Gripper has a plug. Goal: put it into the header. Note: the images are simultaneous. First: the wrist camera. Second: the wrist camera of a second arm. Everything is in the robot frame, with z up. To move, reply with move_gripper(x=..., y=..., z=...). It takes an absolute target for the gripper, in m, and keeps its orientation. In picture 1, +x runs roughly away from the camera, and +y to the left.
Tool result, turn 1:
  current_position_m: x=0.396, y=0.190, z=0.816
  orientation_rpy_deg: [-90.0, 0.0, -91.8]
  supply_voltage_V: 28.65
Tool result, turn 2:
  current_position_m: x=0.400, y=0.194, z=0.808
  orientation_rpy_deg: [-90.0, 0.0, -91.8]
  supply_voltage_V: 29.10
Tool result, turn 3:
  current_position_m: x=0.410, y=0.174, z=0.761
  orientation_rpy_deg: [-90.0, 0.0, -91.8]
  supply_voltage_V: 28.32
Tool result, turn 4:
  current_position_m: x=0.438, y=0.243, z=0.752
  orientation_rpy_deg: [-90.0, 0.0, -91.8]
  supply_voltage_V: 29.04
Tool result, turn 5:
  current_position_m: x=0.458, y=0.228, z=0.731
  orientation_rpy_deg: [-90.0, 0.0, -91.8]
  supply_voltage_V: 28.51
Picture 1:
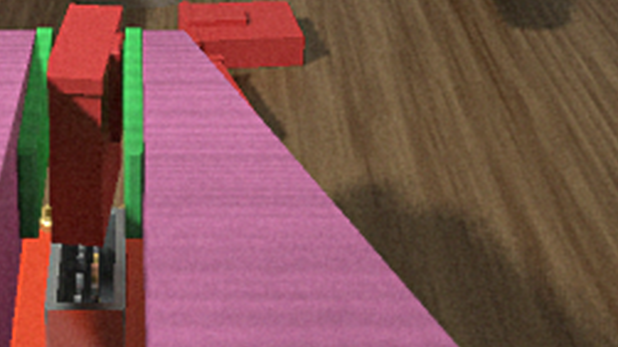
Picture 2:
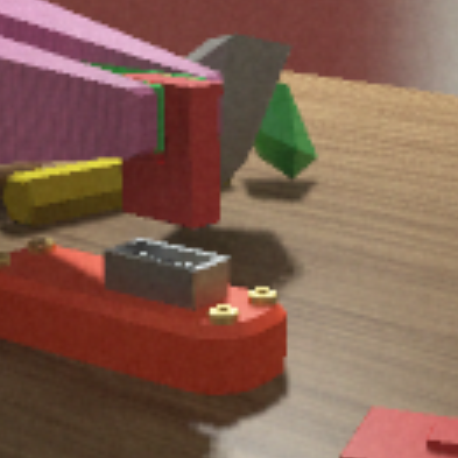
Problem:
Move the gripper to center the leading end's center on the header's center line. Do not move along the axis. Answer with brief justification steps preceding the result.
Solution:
Now at x=0.458, y=0.228, z=0.731
Move by x=-0.001, y=0.000, z=0.000
x: 0.458 - 0.001 = 0.457
y: 0.228 + 0.000 = 0.228
z: 0.731 + 0.000 = 0.731
Answer: move_gripper(x=0.457, y=0.228, z=0.731)
